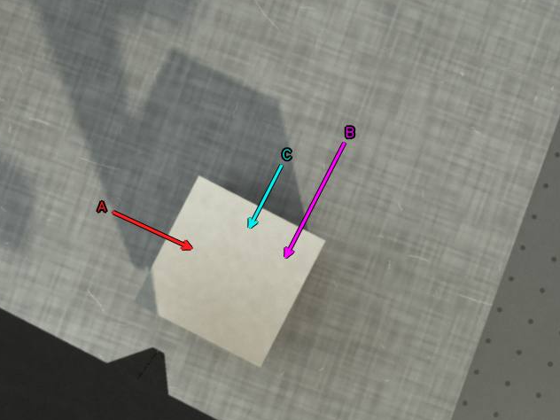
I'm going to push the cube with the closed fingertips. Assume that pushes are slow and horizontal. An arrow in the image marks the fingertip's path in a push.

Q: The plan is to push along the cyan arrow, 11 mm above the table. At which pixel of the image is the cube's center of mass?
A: [230, 267]

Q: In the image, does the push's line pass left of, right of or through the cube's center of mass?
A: Through it

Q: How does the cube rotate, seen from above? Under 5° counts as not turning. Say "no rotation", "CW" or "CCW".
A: no rotation
